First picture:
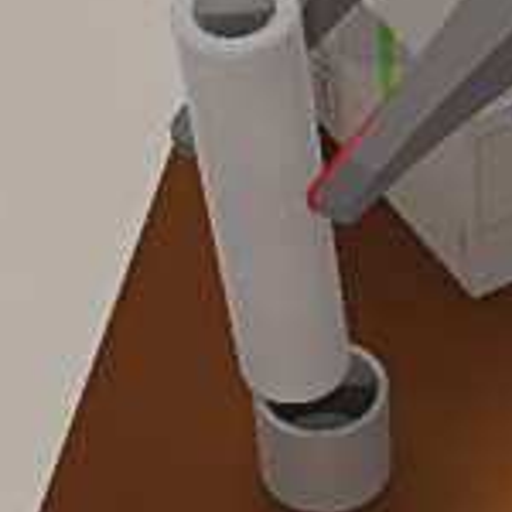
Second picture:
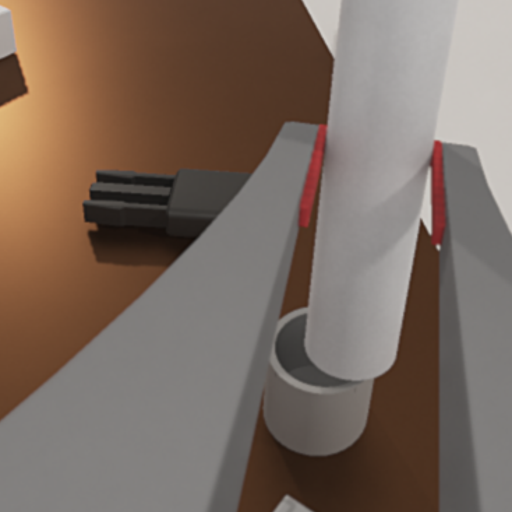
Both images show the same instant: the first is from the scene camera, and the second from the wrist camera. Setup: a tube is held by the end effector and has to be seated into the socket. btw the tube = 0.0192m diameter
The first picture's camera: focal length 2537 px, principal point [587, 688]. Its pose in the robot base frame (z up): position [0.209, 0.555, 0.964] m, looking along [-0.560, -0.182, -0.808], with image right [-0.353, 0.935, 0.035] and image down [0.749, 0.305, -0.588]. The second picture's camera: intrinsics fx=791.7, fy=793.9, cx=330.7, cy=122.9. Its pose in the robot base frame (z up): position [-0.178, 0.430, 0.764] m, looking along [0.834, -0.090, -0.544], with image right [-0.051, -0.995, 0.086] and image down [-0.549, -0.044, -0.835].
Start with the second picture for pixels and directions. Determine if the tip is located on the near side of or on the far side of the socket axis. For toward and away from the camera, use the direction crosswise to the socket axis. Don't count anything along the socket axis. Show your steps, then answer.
The second picture: tip at [350, 345], socket at [322, 347]
The first picture: tip at [295, 359], socket at [320, 387]
Let g be the gap along the axis, d the offset away from the second picture's camera, and s the offset to the right in the second picture
s ≈ 5.8 mm
In the second picture it looks 1.1 mm out along the axis: 0.66 g + 0.75 d - 0.02 s = 1.1
In the first picture it looks 5.1 mm out along the axis: 0.68 g - 0.59 d + 0.44 s = 5.1
Solving: g = 2.9 mm, d = -1.0 mm
Answer: near side
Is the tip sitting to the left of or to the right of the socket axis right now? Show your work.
Tip at [350, 345], socket at [322, 347]
Gap along the axis ≈ 2.9 mm
Pushed straight in, it lands at [349, 355]
Its miss has a component of 27.3 px right
Scale that way ≈ 4.73 px/mm
Offset = 27.3 / 4.73 = 5.8 mm
Answer: right
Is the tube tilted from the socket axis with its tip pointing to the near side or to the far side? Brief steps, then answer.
If it were straight, the tube would be seen about 42° from end-on
It's seen about 47° from end-on
Its upper end leans 47 - 42 = 5° to the far side, so its tip points to the near side
Answer: near side
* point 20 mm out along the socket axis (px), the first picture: [314, 306]
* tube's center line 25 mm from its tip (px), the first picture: [278, 265]
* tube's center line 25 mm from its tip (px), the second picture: [364, 248]
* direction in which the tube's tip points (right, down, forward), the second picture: [-0.10, 0.88, 0.46]
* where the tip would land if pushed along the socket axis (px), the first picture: [296, 371]
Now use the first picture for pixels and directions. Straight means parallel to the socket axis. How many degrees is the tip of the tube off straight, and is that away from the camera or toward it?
4°, away from the camera
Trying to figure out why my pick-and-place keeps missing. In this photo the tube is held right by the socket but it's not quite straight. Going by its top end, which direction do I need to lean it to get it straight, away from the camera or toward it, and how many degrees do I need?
Away from the camera, 4°
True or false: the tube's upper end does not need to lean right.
false
